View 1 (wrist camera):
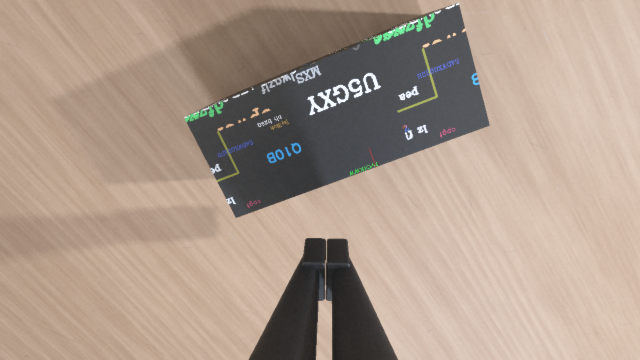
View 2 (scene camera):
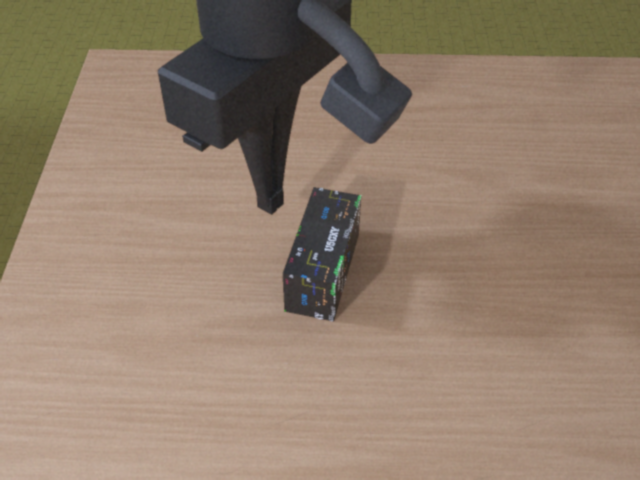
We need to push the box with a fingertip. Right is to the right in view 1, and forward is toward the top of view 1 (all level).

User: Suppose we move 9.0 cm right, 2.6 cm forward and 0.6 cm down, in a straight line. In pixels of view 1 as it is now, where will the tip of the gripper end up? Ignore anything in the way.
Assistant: (590, 182)

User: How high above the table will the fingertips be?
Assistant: 3.1 cm

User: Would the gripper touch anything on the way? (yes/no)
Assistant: no
